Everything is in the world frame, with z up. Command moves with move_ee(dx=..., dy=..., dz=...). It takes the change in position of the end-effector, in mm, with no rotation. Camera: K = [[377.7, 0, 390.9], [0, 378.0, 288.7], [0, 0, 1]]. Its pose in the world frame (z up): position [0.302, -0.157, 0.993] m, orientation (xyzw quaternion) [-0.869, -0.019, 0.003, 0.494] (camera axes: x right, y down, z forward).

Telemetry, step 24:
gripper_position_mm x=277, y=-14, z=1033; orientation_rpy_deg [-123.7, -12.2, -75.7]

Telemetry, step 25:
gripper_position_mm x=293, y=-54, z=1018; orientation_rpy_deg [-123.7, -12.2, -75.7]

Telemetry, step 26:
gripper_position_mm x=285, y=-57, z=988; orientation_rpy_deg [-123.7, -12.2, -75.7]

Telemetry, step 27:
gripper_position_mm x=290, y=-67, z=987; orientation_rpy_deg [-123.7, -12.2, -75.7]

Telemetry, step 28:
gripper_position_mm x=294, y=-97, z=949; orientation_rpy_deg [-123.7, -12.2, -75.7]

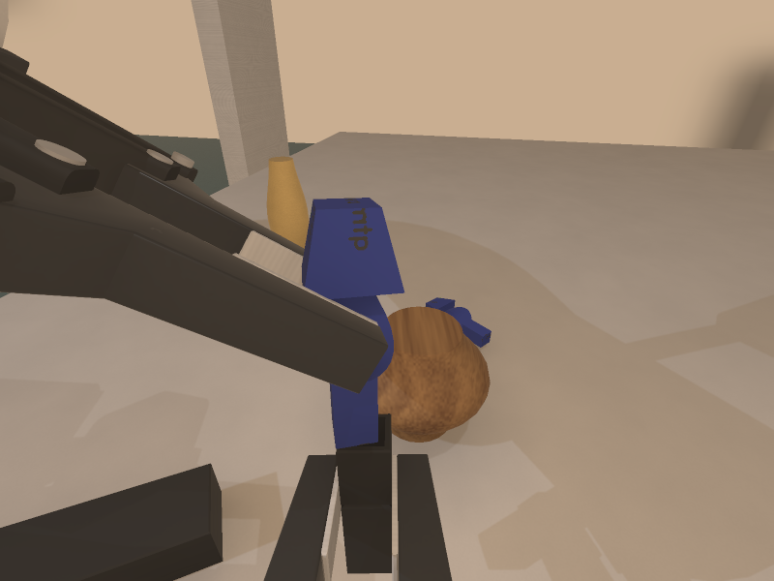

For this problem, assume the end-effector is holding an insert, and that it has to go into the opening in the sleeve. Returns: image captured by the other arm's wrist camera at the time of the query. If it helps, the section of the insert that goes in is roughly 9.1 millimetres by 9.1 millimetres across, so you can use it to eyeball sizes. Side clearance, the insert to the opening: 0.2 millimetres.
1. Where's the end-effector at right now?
x=294, y=-97, z=949
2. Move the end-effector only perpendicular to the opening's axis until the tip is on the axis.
move_ee(dx=2, dy=4, dz=-1)
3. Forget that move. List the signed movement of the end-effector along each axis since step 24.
x=17, y=-83, z=-84
